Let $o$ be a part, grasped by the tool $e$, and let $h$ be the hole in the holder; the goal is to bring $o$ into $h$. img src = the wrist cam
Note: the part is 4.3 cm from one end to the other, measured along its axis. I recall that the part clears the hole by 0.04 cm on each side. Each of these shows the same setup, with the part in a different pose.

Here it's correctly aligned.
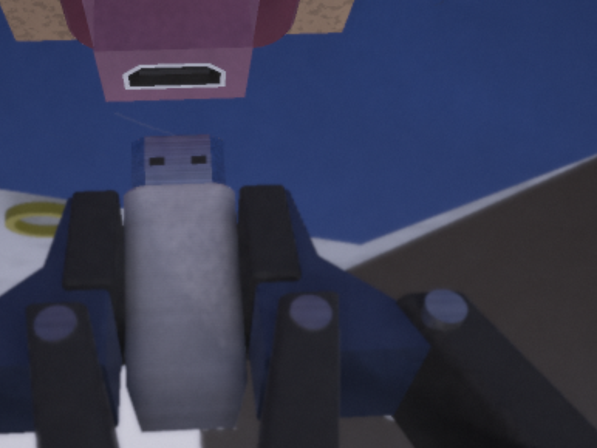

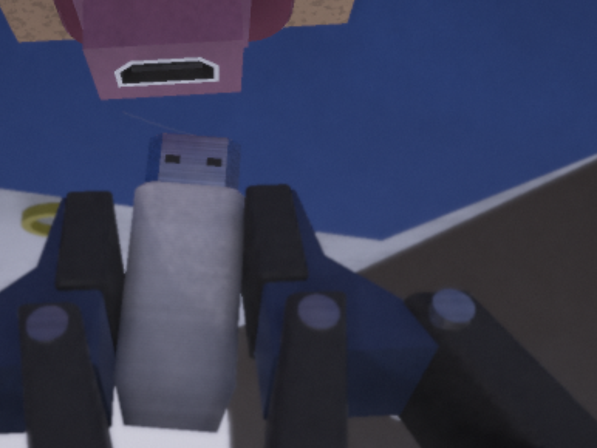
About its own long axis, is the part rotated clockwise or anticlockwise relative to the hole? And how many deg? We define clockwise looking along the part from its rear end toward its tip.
clockwise, 2.8°
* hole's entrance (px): (167, 71)

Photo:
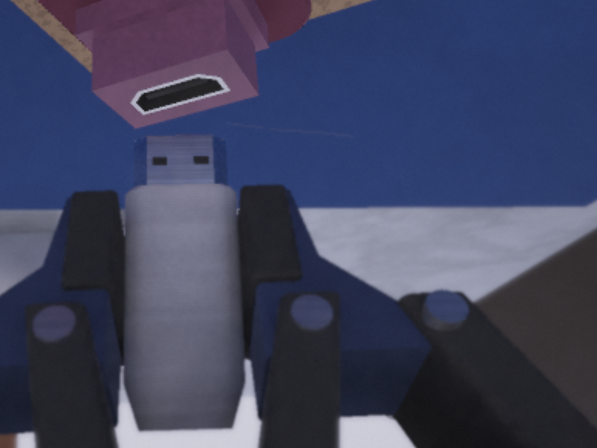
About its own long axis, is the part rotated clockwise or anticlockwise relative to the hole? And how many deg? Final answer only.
clockwise, 25.3°
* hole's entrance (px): (176, 93)

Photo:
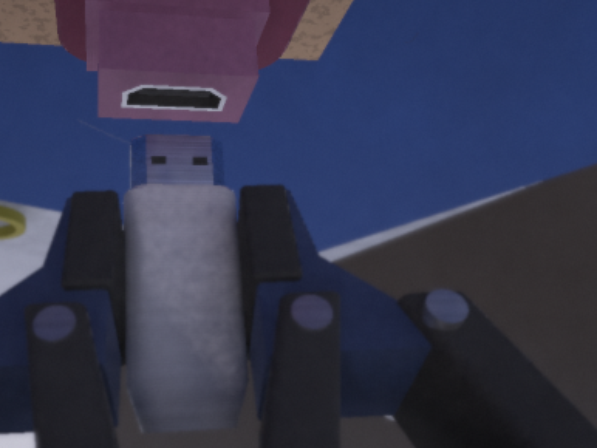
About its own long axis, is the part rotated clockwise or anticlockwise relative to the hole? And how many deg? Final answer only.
0.0°
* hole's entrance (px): (174, 98)

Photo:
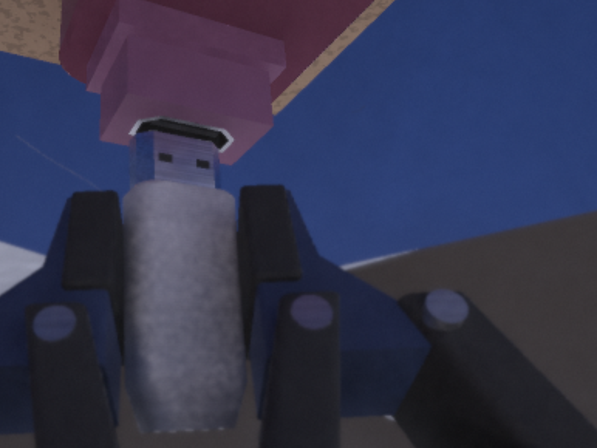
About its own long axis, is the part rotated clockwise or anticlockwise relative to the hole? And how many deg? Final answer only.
clockwise, 2.5°
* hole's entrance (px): (185, 133)

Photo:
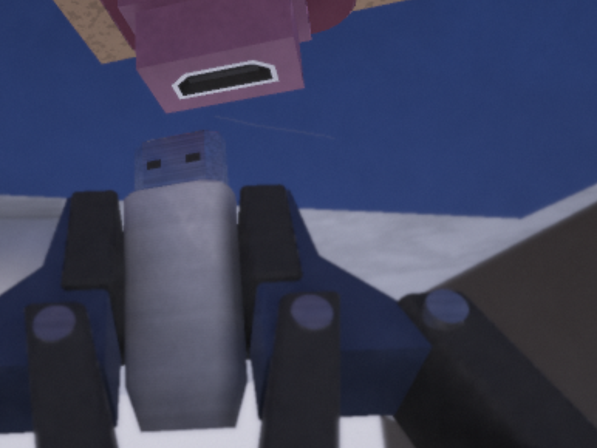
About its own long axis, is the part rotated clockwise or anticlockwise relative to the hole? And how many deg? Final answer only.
anticlockwise, 2.4°
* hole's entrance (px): (223, 78)

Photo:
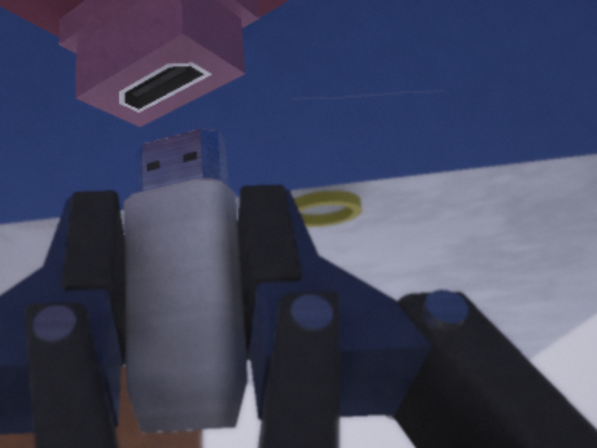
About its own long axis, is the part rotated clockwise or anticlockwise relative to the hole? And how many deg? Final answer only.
clockwise, 16.6°
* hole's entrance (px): (158, 86)

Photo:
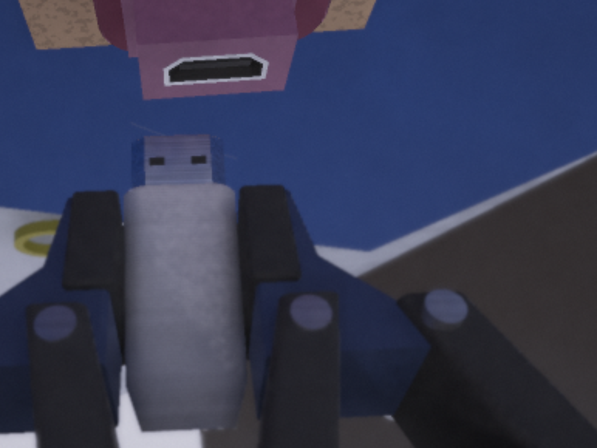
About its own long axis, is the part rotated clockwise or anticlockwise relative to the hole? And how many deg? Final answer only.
anticlockwise, 0.3°
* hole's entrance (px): (215, 69)
